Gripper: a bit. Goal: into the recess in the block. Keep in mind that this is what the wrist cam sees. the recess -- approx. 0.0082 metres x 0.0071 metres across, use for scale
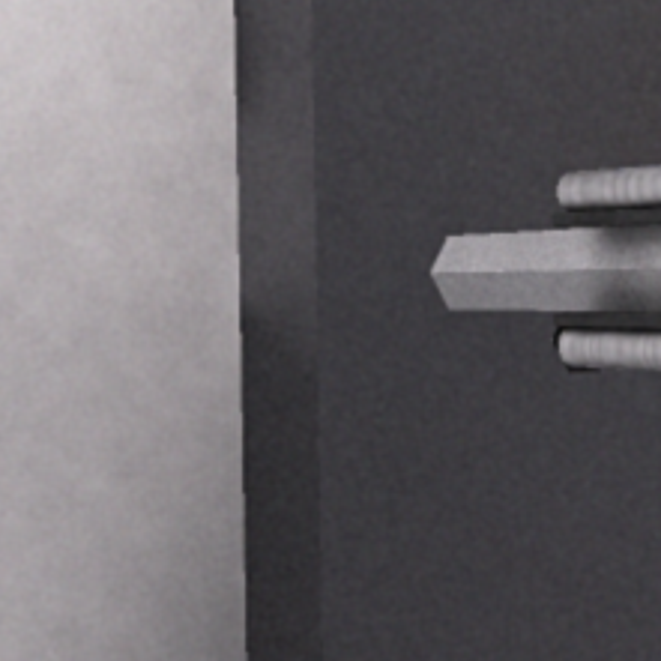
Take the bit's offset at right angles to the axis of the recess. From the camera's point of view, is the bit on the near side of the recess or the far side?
The near side.
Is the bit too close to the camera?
Yes.
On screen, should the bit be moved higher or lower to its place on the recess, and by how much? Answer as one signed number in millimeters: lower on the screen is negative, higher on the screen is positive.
-6.0 mm
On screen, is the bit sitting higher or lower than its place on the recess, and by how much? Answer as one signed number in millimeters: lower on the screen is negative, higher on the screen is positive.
+6.0 mm
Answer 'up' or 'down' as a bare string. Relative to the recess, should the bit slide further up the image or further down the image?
down
